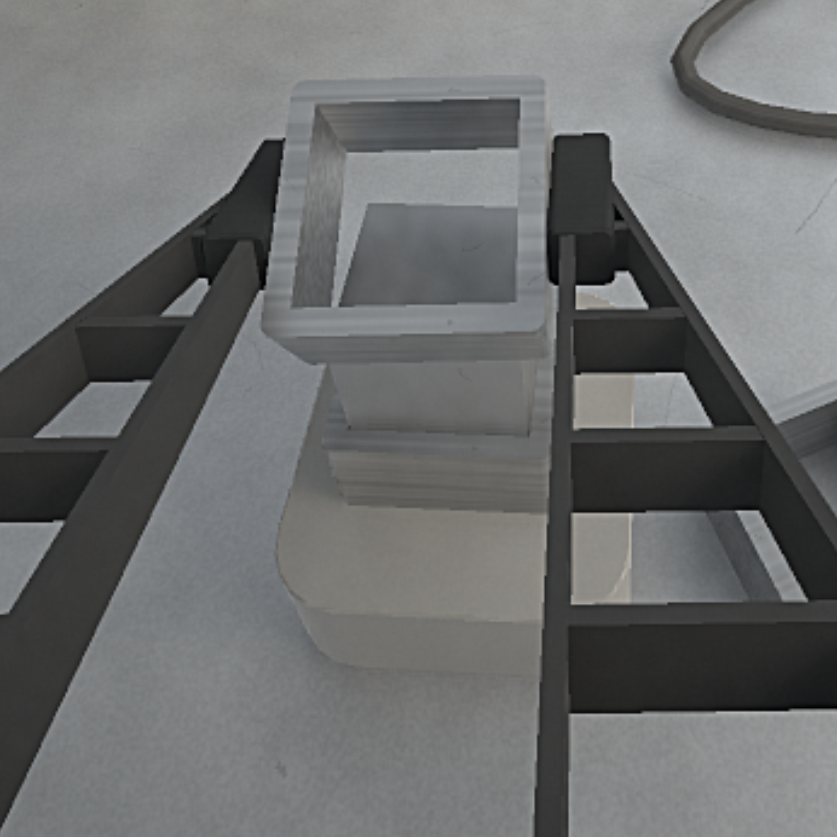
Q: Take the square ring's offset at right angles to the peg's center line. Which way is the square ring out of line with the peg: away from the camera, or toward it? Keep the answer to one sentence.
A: It is out of line away from the camera.
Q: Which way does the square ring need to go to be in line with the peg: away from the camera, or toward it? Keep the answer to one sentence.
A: It needs to go toward the camera.
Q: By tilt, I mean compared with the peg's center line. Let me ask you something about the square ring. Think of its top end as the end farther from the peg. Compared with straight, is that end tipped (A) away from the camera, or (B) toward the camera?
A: B
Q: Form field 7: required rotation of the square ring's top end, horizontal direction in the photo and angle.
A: Right, 6°
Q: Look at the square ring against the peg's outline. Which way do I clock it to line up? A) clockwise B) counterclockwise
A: A
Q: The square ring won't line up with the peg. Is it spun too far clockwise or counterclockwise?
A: It's spun 4° too far counterclockwise.
